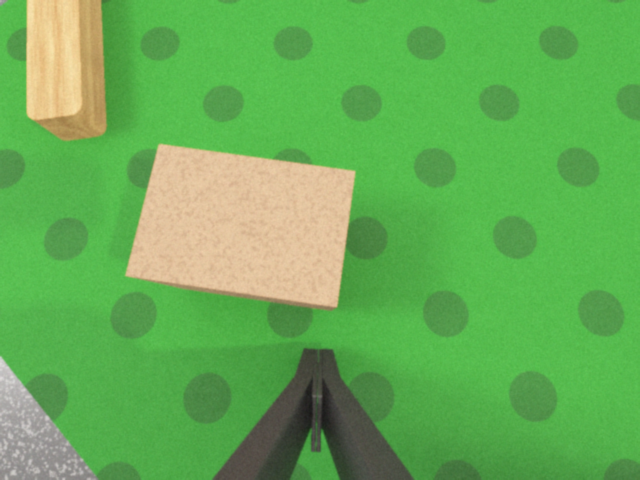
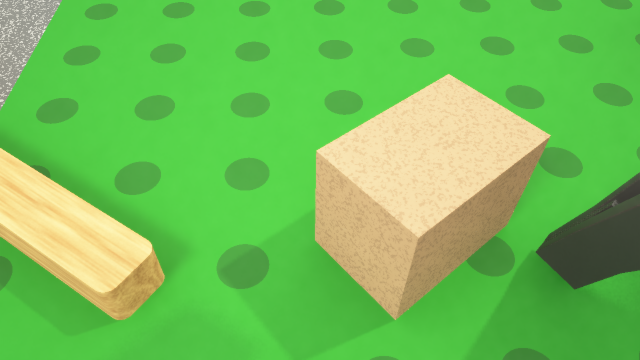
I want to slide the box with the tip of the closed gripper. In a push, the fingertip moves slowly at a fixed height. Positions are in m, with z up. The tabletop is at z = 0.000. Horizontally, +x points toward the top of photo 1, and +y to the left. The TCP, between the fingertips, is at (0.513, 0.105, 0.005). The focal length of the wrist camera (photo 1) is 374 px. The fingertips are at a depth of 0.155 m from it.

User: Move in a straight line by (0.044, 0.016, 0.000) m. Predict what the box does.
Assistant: It slides, and turns counterclockwise by about 10° (seen from above).

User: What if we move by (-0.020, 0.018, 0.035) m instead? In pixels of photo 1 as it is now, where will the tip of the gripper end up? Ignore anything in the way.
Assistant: (259, 453)
